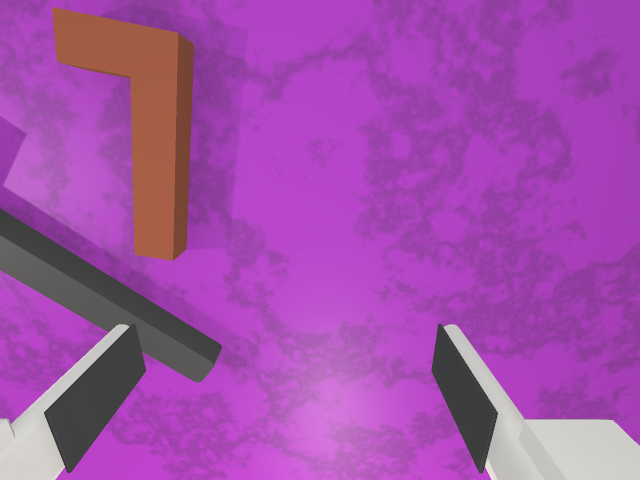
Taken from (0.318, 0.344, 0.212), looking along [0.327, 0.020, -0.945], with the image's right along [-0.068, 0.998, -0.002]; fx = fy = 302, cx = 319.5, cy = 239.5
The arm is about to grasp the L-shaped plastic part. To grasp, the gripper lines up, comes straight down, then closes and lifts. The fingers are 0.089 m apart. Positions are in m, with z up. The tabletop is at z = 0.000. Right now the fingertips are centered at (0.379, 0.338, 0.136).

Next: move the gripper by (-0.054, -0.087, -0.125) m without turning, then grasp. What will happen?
It's held firmly, and lifts cleanly.
